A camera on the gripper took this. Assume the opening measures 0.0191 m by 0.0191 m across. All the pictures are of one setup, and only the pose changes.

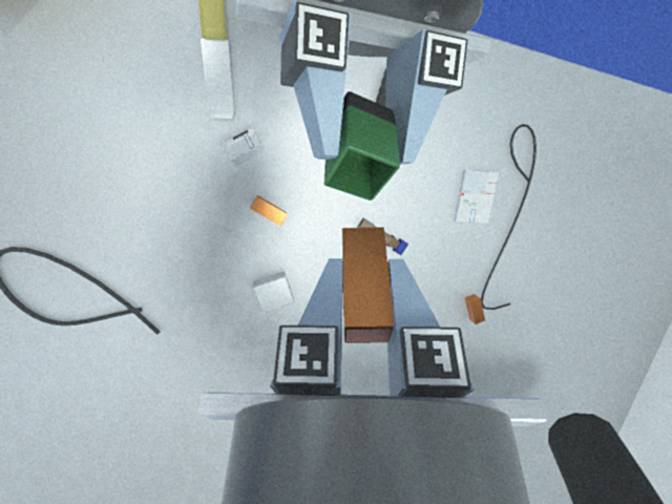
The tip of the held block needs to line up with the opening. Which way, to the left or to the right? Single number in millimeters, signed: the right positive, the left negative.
-0.1
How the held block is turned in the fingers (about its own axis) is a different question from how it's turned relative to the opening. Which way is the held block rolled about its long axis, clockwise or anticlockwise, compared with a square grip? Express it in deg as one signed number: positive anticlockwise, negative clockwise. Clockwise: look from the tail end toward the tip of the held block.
0.0
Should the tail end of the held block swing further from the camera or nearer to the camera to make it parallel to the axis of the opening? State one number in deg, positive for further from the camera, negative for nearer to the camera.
-1.0
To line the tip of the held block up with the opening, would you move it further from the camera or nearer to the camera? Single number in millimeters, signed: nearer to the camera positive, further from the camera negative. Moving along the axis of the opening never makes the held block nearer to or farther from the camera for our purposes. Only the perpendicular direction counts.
16.1
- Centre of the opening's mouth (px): (360, 176)
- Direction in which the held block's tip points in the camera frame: [-0.01, -0.85, 0.52]

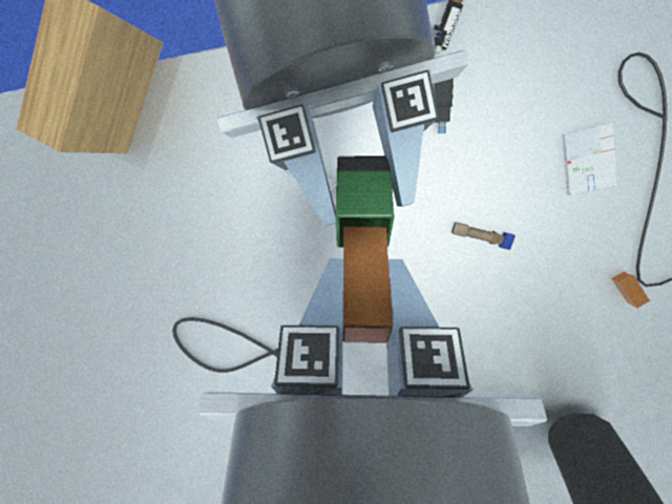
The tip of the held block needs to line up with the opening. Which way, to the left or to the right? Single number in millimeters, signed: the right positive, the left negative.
0.0
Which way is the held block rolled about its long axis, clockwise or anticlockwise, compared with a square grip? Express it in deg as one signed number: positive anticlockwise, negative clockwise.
0.0
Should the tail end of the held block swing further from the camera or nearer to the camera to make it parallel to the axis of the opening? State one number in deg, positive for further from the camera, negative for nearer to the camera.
0.0
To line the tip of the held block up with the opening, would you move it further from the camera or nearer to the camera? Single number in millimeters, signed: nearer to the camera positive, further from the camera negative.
0.0
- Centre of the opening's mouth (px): (363, 233)
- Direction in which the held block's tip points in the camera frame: [0.02, -0.84, 0.54]

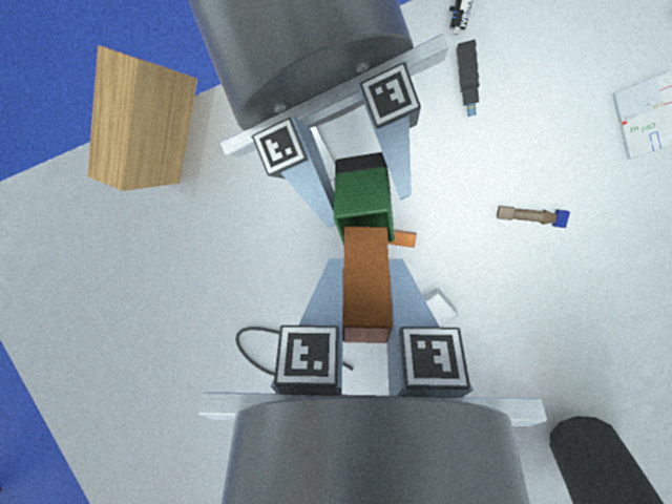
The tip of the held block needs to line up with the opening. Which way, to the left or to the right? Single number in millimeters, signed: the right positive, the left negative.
0.4
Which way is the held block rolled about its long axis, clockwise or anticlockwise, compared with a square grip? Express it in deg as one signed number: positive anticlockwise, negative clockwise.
0.0
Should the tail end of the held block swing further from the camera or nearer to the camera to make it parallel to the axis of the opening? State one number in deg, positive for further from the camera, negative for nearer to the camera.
-0.1
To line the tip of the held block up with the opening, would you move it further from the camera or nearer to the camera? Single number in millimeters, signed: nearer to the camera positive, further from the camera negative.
-2.0
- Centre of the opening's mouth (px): (365, 230)
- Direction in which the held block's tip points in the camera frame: [0.03, -0.84, 0.54]

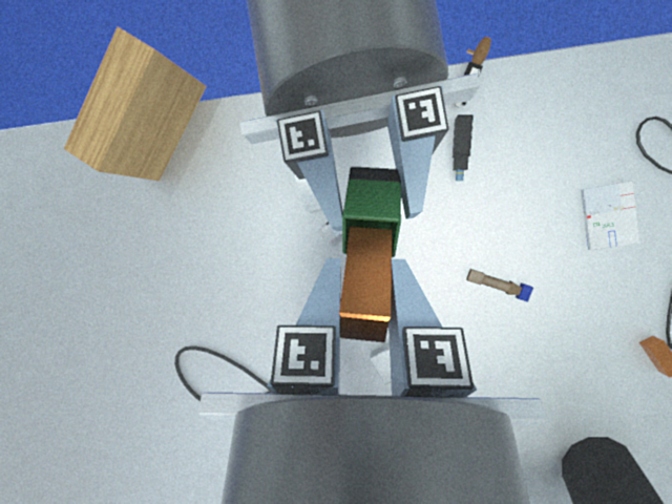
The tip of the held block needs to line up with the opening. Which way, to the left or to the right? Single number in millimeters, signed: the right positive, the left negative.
0.0
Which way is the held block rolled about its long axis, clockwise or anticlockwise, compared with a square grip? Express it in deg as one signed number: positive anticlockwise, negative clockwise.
-0.4
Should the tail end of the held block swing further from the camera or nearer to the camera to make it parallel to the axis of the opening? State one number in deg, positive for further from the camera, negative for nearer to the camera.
0.0
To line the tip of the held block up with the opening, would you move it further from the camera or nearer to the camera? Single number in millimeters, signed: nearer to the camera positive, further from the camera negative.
1.4
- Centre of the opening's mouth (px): (370, 238)
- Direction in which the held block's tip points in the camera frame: [0.12, -0.74, 0.66]
